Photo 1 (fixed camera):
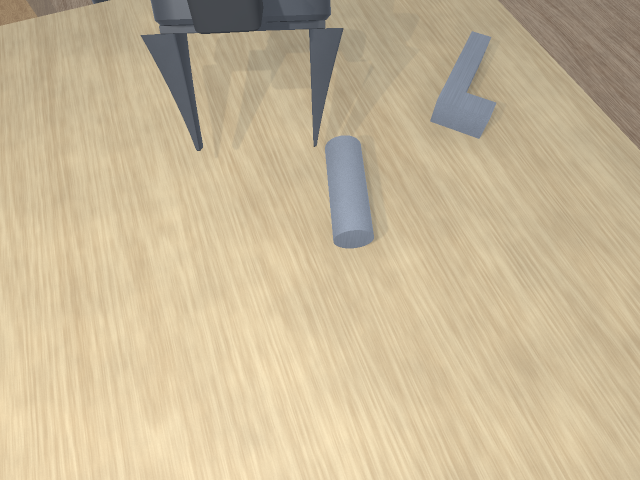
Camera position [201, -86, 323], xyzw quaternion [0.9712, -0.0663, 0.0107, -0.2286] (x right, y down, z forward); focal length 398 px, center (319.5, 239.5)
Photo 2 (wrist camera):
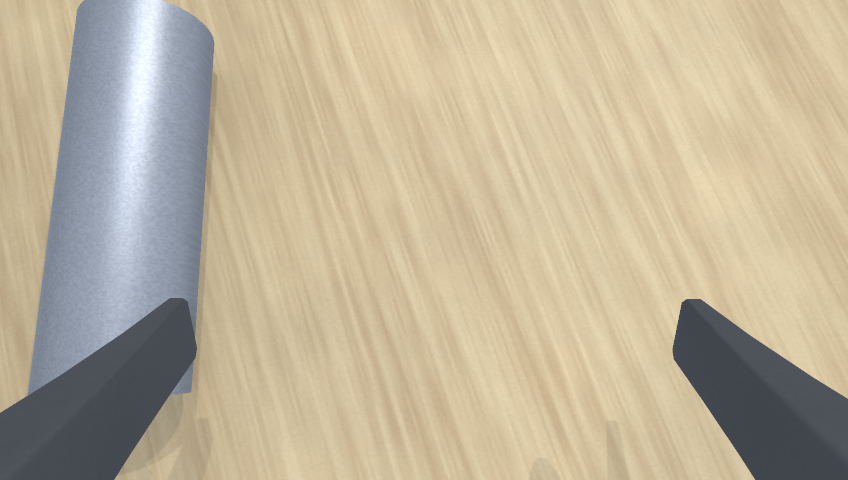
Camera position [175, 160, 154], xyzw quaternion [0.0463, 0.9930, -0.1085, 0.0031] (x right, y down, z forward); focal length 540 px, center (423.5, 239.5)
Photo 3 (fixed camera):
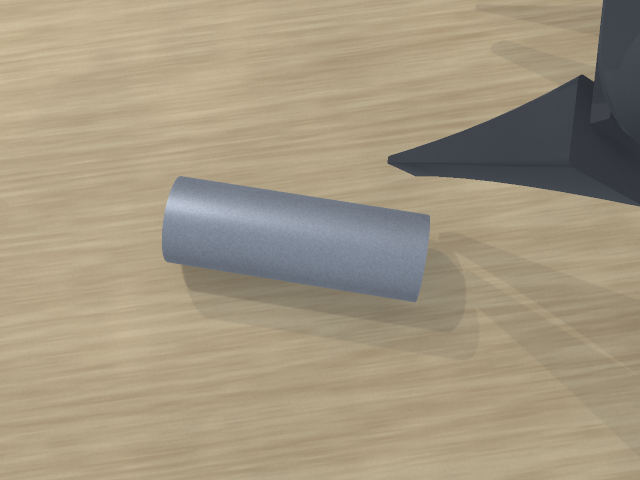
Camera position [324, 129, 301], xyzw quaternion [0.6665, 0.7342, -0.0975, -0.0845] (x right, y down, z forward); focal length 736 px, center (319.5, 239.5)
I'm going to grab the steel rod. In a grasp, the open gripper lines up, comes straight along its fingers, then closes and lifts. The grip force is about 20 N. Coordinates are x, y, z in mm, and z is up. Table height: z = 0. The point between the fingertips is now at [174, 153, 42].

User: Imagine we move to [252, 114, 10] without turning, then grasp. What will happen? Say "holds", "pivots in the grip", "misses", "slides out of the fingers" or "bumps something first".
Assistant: holds

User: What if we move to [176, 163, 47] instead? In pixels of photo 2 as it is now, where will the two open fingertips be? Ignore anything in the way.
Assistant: [169, 376] and [685, 378]

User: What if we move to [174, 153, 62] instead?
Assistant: [140, 318] and [730, 319]

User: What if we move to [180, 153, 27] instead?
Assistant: [192, 332] and [620, 333]
